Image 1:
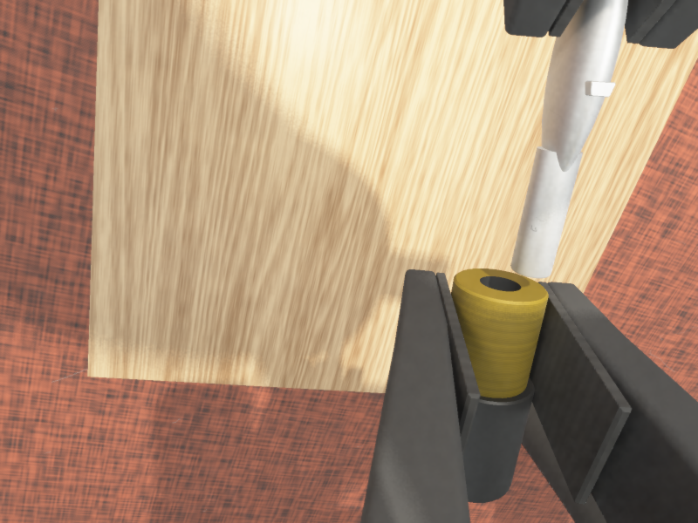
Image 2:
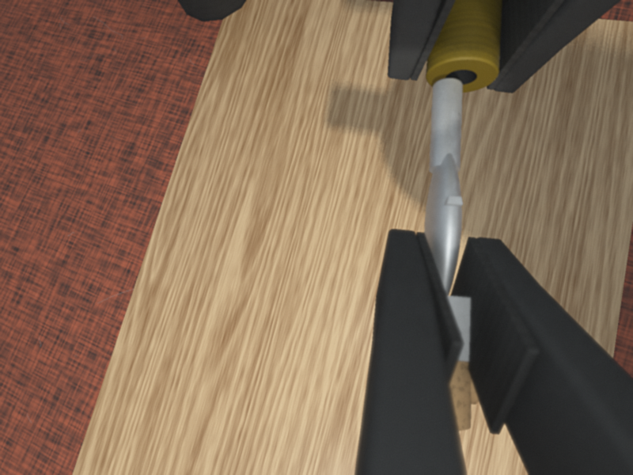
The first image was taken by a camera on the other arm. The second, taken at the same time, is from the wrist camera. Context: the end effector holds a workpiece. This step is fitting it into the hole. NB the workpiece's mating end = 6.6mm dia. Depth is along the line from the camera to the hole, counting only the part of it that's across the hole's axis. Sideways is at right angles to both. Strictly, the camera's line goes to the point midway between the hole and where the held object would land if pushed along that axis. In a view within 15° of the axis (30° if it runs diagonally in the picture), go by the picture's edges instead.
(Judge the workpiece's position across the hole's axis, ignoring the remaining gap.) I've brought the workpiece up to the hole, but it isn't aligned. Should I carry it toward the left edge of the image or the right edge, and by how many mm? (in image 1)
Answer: The left edge, 4 mm

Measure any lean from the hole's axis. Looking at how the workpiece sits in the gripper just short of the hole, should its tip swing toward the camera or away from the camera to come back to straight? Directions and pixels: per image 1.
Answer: Its tip should swing 3° toward the camera.

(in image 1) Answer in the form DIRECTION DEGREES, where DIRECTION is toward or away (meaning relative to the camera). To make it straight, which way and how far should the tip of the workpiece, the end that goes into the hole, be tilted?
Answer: toward 3

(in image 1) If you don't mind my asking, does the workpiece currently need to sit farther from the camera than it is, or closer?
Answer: farther

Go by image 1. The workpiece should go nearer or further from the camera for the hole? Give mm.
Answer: Further, 1 mm.

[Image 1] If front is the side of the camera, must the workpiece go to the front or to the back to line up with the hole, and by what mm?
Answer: To the back, 1 mm.
